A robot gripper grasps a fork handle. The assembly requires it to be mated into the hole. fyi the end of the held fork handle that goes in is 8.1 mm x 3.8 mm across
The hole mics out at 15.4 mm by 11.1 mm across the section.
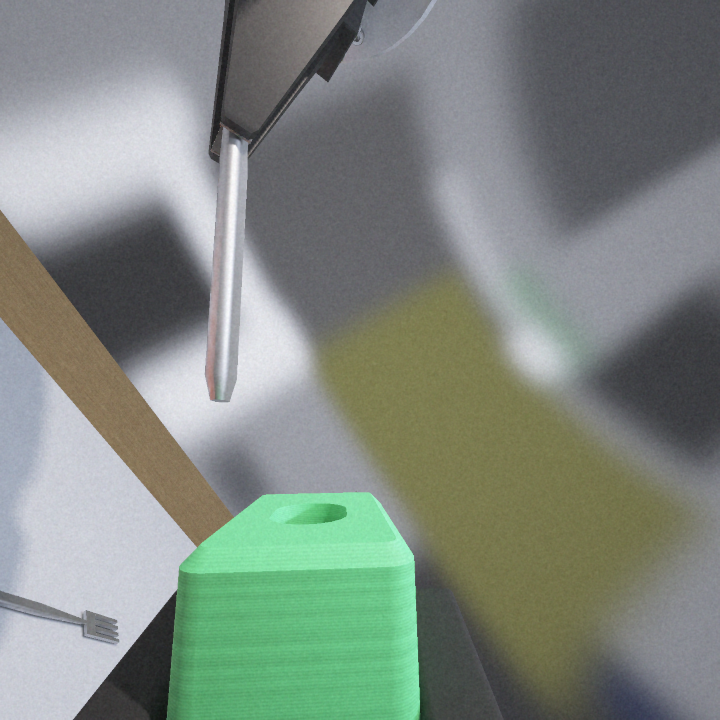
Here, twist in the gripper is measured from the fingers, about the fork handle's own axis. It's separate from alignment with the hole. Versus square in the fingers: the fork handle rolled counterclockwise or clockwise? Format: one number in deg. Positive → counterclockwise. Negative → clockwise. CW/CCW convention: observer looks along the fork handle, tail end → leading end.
-30.1

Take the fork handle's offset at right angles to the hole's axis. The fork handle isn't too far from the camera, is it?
Yes, it is.

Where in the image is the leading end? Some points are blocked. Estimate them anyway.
(220, 401)

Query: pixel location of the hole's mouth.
(309, 512)

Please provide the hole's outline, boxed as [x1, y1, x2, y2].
[269, 503, 347, 524]

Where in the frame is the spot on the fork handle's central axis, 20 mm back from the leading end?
(226, 286)

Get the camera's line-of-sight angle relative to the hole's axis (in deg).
79.3

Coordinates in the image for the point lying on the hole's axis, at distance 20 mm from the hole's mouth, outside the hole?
(311, 381)

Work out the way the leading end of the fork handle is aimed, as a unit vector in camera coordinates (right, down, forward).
[0.02, 0.98, -0.20]

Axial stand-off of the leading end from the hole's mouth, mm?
17 mm

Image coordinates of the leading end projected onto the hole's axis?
(311, 399)

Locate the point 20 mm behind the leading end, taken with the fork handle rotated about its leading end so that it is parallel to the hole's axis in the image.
(227, 286)

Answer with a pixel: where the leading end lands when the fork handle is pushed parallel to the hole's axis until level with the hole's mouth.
(212, 512)

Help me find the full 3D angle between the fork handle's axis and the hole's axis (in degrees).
0.3
